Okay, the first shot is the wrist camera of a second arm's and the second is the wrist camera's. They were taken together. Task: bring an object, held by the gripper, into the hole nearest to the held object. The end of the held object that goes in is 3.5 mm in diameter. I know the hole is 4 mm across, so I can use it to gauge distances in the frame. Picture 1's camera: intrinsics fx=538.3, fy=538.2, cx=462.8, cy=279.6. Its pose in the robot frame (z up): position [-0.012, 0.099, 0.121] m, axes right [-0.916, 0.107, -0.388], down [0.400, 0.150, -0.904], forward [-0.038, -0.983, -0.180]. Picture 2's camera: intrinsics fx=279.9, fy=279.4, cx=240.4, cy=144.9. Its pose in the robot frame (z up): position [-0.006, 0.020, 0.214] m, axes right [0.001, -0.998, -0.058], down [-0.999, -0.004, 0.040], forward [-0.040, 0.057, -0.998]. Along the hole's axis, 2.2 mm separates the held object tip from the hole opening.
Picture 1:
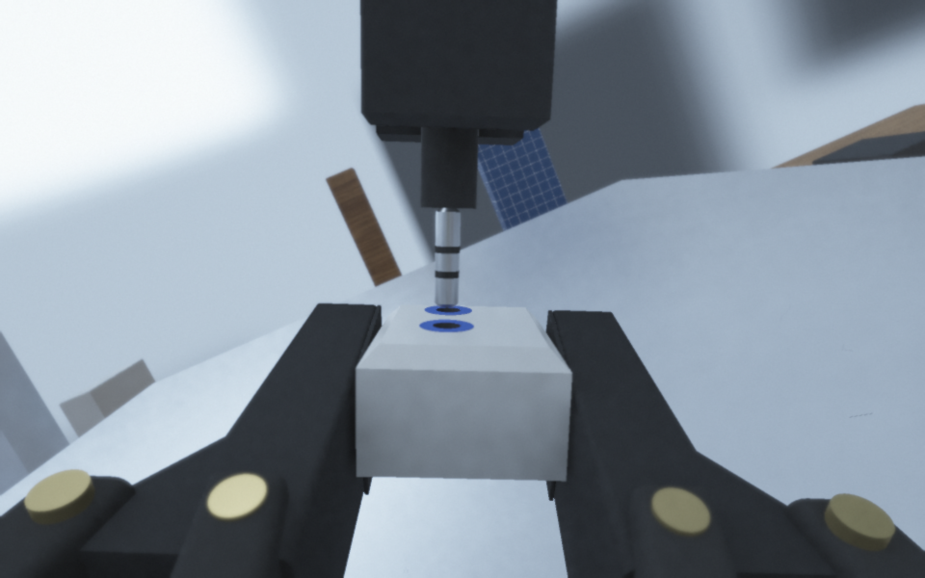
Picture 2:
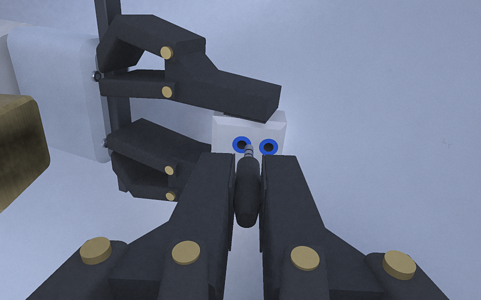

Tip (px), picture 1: (446, 305)
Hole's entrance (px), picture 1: (446, 325)
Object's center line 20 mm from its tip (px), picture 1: (449, 164)
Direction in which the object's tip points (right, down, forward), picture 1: [-0.02, 0.99, 0.14]
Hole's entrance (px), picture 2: (241, 144)
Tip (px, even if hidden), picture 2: (248, 147)
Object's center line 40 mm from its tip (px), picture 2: (246, 217)
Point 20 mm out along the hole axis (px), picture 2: (238, 171)
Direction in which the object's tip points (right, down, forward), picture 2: [0.04, -0.45, 0.89]
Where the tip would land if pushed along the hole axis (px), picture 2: (249, 145)
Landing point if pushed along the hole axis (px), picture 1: (446, 321)
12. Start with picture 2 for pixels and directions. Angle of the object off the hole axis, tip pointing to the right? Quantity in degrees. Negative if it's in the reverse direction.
-1
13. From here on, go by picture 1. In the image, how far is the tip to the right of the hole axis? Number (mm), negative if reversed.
-0.1
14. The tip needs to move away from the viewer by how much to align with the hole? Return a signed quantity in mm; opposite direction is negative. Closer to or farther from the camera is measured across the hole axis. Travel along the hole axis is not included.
-2.9
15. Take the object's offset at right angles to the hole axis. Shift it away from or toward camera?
Toward
